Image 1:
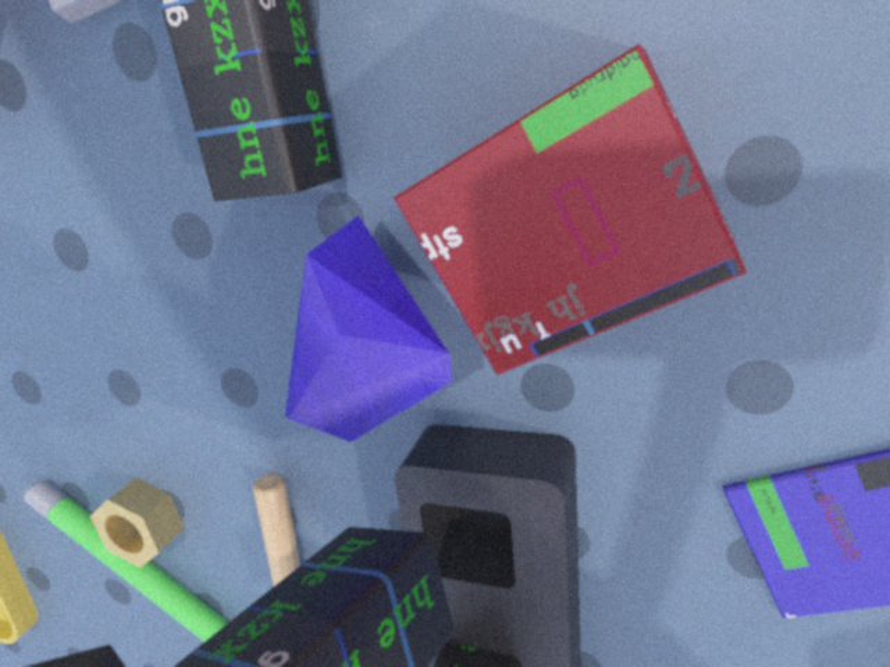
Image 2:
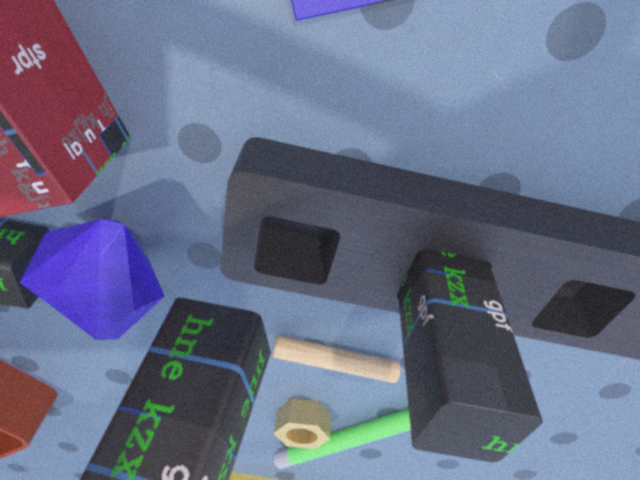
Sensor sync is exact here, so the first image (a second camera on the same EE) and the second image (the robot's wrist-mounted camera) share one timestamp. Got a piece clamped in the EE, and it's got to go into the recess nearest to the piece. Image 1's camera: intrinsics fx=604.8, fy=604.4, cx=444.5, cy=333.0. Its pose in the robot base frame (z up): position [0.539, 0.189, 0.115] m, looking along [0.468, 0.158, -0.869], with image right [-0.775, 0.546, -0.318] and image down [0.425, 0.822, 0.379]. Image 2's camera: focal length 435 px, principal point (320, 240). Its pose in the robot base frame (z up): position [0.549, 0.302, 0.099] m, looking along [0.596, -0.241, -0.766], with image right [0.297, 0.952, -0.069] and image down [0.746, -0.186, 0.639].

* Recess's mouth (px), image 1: (467, 546)
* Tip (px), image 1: (398, 579)
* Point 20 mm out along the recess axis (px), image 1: (442, 606)
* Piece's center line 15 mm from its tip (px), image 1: (352, 625)
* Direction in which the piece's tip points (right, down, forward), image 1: [0.51, -0.25, 0.83]
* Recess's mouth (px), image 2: (295, 252)
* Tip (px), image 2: (225, 327)
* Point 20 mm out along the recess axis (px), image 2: (287, 300)
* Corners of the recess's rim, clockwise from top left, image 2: (261, 214), (342, 231), (325, 286), (252, 272)
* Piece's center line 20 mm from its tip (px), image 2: (194, 400)
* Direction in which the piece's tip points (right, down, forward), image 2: [0.23, -0.74, 0.63]
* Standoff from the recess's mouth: 28.5 mm
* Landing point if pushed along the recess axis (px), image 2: (246, 255)
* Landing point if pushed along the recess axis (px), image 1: (441, 496)
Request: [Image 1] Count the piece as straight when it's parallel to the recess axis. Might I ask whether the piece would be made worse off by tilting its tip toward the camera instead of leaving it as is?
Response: No
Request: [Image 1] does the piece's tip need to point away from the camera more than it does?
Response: no
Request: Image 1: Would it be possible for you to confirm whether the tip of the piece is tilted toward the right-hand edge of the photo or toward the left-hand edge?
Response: It is tilted toward the right-hand edge.
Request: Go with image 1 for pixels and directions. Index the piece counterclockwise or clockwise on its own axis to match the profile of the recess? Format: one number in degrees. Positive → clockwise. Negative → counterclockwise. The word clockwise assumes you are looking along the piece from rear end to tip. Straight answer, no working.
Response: +12
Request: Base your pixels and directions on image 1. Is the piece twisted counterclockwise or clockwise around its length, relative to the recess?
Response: Counterclockwise
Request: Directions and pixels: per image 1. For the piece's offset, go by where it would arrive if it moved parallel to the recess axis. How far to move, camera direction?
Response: 11.2 mm away from the camera.
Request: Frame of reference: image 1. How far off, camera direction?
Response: 11.2 mm too close to the camera.
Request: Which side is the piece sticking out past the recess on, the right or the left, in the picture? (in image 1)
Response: left
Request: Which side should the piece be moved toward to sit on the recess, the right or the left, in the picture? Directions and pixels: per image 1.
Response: right
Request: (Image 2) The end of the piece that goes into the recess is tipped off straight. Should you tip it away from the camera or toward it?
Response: away
